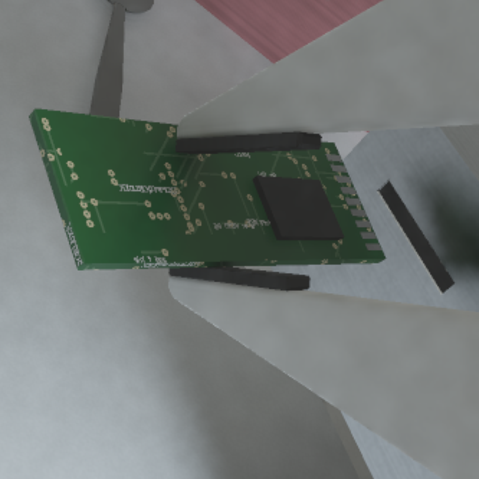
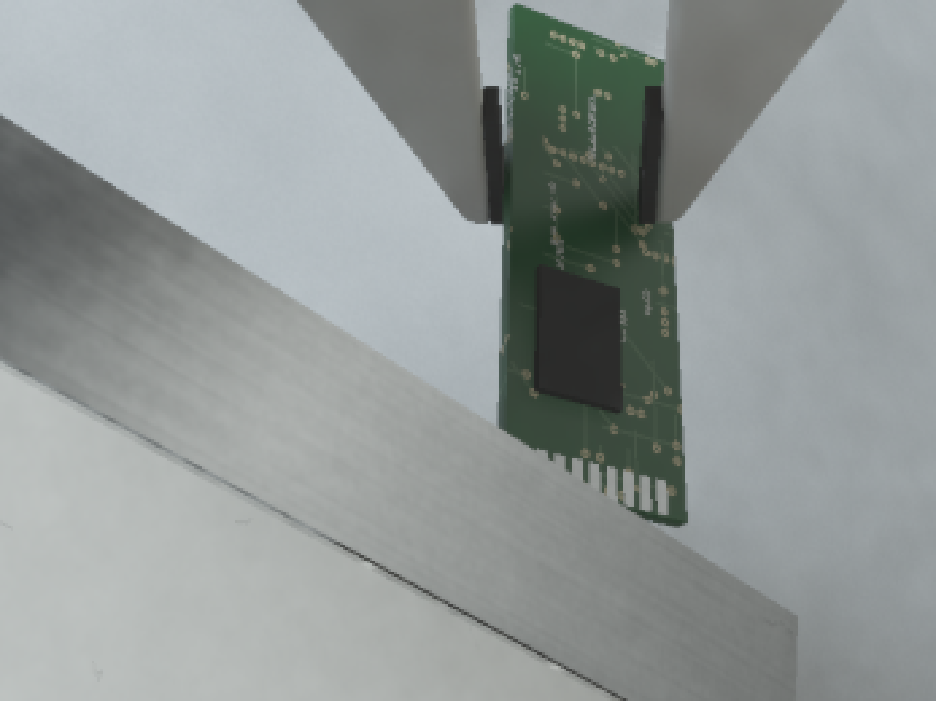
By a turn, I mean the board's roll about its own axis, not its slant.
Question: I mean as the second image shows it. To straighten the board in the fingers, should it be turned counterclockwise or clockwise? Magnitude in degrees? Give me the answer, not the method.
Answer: 32.0° counterclockwise
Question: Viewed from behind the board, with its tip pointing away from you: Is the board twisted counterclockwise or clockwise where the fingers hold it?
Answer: Counterclockwise
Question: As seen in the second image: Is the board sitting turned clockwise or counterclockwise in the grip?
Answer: Clockwise
